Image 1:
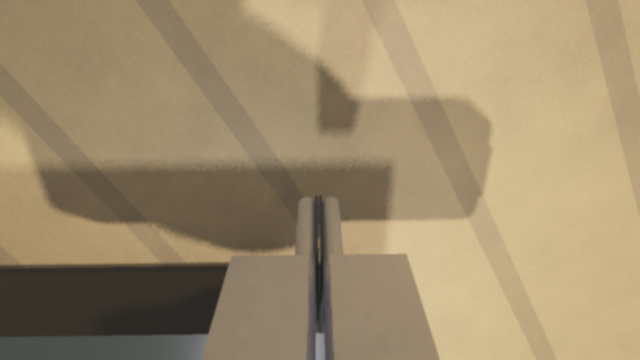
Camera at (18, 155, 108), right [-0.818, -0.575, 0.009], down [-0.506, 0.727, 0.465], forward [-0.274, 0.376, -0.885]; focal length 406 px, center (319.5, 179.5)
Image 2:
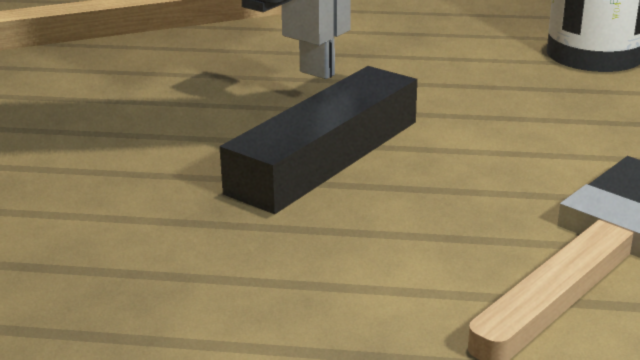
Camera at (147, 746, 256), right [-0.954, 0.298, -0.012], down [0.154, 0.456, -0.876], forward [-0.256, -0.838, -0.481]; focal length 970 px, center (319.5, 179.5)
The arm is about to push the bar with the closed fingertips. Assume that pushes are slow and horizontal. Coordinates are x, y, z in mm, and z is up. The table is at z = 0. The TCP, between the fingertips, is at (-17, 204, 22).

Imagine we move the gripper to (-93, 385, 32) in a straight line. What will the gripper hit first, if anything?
The bar
